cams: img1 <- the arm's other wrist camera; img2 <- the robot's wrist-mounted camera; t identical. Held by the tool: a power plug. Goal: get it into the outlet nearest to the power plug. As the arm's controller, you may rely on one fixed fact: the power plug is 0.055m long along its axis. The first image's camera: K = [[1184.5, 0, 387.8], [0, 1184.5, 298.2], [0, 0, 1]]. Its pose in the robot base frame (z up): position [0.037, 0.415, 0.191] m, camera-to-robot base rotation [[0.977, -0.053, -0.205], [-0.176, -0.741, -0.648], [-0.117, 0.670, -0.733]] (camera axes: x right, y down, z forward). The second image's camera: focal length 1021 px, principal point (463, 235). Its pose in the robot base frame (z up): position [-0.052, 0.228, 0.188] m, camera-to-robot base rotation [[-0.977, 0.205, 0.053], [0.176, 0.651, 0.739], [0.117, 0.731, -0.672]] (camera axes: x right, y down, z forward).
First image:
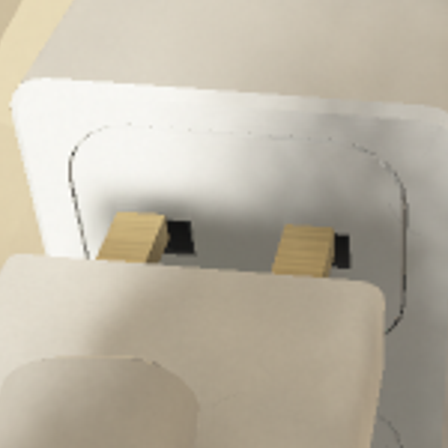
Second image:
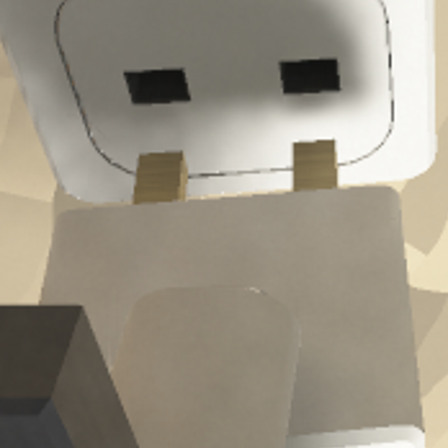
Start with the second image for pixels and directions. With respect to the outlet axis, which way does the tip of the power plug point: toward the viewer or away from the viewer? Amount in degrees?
0.0 degrees
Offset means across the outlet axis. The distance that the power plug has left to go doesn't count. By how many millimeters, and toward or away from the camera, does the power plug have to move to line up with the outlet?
7.9 mm toward the camera.
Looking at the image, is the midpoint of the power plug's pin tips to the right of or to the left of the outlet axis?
Right
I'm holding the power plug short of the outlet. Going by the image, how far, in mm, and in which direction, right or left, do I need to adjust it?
1.3 mm, left
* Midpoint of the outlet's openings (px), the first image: (241, 243)
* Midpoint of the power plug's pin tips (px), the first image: (227, 229)
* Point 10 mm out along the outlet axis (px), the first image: (225, 291)
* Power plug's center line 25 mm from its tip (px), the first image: (179, 366)
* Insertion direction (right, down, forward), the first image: [0.12, -0.67, 0.73]
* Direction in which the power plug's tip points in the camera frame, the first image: [0.12, -0.67, 0.73]
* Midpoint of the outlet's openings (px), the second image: (234, 81)
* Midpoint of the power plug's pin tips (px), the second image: (240, 154)
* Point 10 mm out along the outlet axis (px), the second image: (232, 127)
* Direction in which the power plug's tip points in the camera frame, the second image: [-0.12, -0.73, 0.67]
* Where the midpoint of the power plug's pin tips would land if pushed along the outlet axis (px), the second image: (241, 123)
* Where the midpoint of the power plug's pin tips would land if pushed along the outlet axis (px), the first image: (238, 197)
